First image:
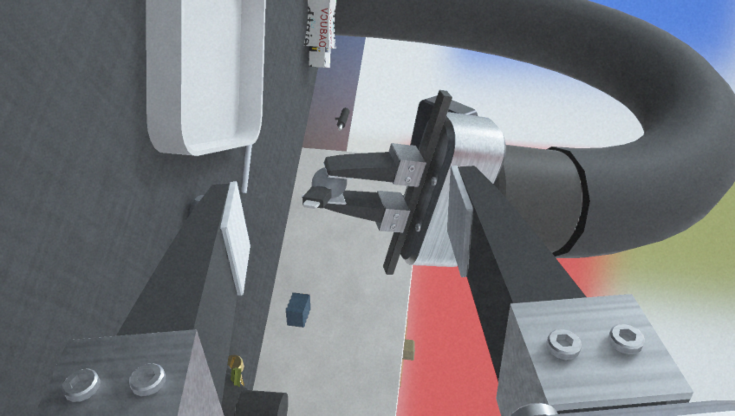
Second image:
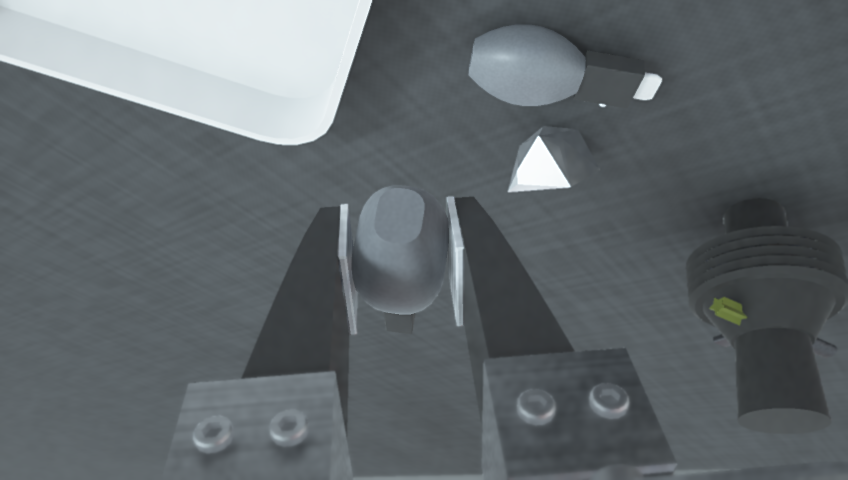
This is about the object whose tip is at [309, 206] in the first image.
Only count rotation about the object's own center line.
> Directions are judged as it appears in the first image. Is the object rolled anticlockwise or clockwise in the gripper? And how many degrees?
anticlockwise, 13°

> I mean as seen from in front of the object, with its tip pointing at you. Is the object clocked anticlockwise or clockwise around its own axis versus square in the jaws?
anticlockwise

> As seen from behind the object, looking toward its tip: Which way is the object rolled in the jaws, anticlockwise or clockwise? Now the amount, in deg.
clockwise, 13°
